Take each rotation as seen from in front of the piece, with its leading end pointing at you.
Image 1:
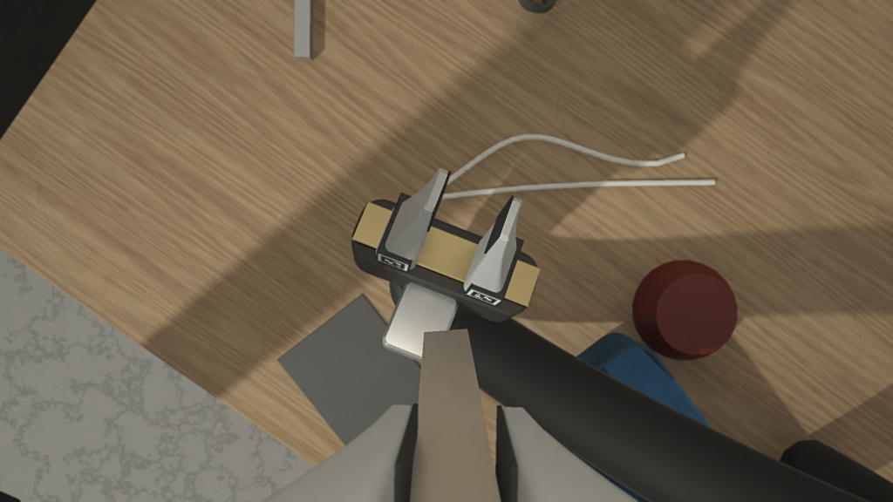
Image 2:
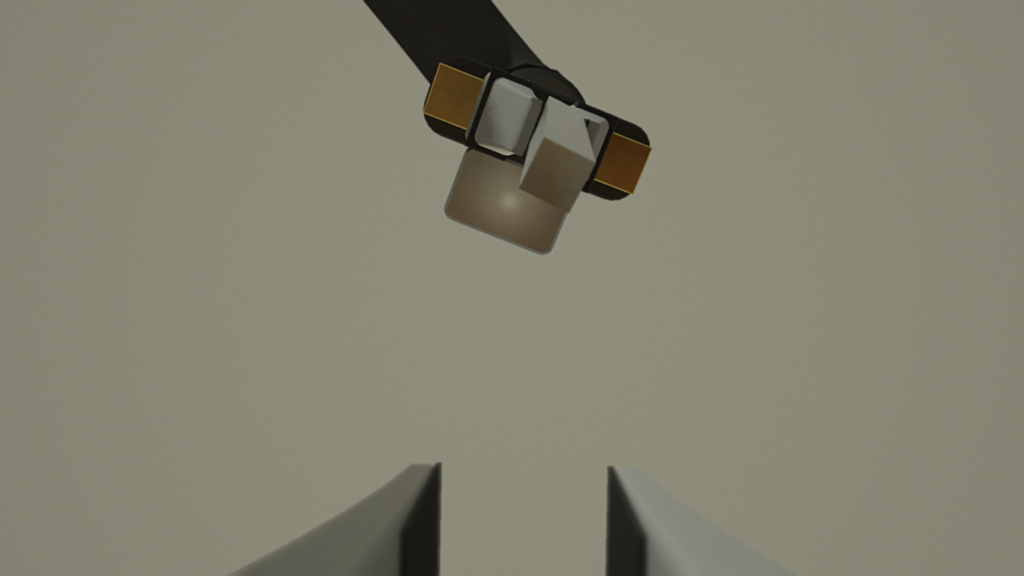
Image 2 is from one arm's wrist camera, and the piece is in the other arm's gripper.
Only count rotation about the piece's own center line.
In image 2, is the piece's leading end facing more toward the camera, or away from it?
Toward

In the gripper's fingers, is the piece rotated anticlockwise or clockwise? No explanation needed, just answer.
Clockwise

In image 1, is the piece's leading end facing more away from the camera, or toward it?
Away

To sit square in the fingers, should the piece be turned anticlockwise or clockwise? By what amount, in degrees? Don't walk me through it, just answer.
Anticlockwise, 5 degrees
